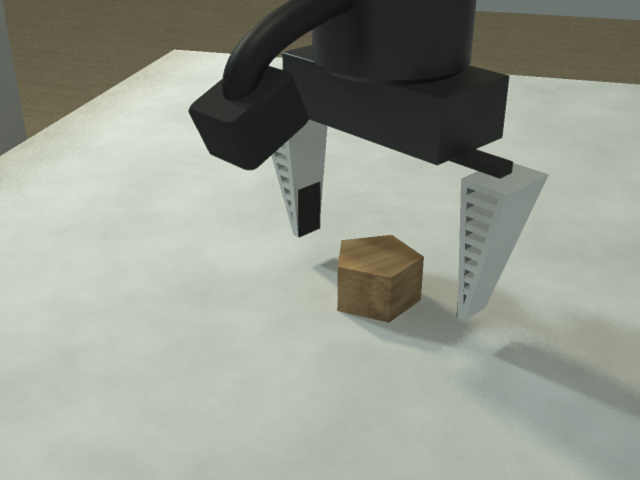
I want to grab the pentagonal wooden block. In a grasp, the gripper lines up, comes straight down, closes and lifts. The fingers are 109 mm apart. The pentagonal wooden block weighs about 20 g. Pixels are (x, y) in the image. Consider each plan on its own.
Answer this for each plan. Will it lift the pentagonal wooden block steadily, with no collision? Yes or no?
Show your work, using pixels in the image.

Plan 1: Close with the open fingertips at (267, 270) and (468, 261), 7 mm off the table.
Way in: clear.
The fingers overlap it by 19 mm from their tips.
Width at the pads: 31 mm
Once gripped, the pads press on it about 20° from head-on.
Weight: about 20 g
Center of mass: (376, 276), 18 mm horizontally from the middle of where it's gripped
The pads can hold that.
Answer: Yes

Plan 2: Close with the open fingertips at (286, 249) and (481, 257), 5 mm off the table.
Way in: clear.
Between the pads: nothing. They close 10 mm to the side of it.
Answer: No

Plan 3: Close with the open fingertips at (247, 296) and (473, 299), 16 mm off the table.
Way in: clear.
The fingers overlap it by 10 mm from their tips.
They meet a corner or a slope.
That's too steep for friction to hold.
Answer: No

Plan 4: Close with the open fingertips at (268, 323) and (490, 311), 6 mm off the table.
Way in: clear.
The fingers overlap it by 20 mm from their tips.
They only catch its edge, so the first finger pushes it aside.
Answer: No

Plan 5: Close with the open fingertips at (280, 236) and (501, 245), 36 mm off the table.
Way in: clear.
Between the pads: nothing. They close 10 mm short of it.
Answer: No

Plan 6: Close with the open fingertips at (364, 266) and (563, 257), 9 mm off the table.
Way in: a finger hits the pentagonal wooden block at (366, 247).
Answer: No

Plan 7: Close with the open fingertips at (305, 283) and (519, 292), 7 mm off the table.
Way in: clear.
The fingers overlap it by 19 mm from their tips.
Width at the pads: 42 mm
Once gripped, the pads press on it head-on.
Weight: about 20 g
Center of mass: (376, 276), 2 mm horizontally from the middle of where it's gripped
The pads can hold that.
Answer: Yes

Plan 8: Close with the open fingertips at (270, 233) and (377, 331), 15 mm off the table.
Way in: clear.
The fingers overlap it by 11 mm from their tips.
They only catch its edge, so the first finger pushes it aside.
Answer: No
